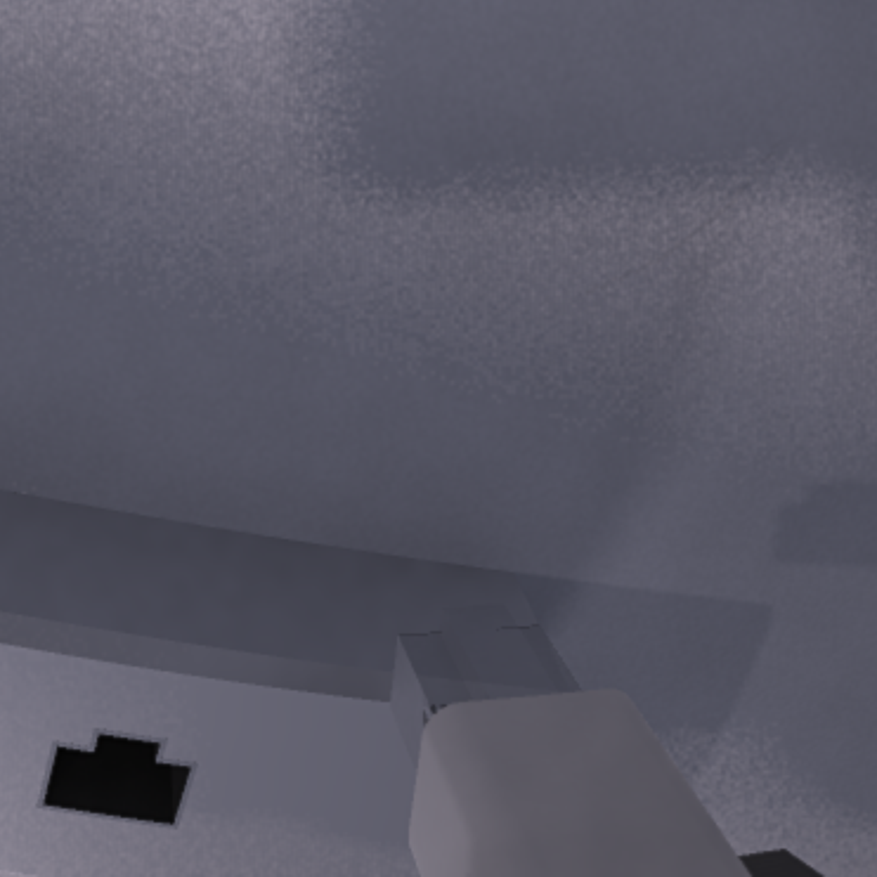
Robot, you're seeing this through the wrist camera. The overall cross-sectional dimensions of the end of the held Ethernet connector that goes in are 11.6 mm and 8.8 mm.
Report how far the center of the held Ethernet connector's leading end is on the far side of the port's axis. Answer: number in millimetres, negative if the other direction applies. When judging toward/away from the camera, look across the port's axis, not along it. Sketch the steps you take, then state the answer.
Tip at [464, 665], port at [116, 786]
Gap along the axis ≈ 10.2 mm
Pushed straight in, it lands at [438, 597]
Its miss has a component of 132.7 px toward the camera
Scale that way ≈ 9.02 px/mm
Offset = 132.7 / 9.02 = 14.7 mm
Final answer: -14.7

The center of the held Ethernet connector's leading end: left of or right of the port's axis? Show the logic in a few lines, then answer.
Tip at [464, 665], port at [116, 786]
Gap along the axis ≈ 10.2 mm
Pushed straight in, it lands at [438, 597]
Its miss has a component of 349.8 px right
Scale that way ≈ 11.51 px/mm
Offset = 349.8 / 11.51 = 30.4 mm
Final answer: right

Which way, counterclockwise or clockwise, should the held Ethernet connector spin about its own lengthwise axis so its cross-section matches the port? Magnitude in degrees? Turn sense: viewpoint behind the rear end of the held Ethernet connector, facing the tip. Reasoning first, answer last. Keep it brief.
Across its tip, its midline runs from [393, 669] to [533, 659]
Matched to the port, that would run from [395, 657] to [530, 671]
So it's rolled about 11° counterclockwise
Final answer: clockwise, 11°

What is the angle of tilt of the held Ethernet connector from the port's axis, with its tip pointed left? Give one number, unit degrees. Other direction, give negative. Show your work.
Tip at [464, 665]
20 mm back along its center line: [540, 813]
If it were straight, that would be at [525, 830]
The difference has a component of 15.9 px right
At about 14.85 px/mm, that's 15.9 / 14.85 = 1.1 mm
Its rear end leans asin(1.1 / 20) = 3° that way, so its tip points left
Final answer: 3

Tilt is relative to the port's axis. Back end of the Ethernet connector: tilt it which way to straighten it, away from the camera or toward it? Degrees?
Away from the camera, 3°

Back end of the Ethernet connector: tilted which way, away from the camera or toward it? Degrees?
Toward the camera, 3°

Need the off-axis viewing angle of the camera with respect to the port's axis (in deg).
40°
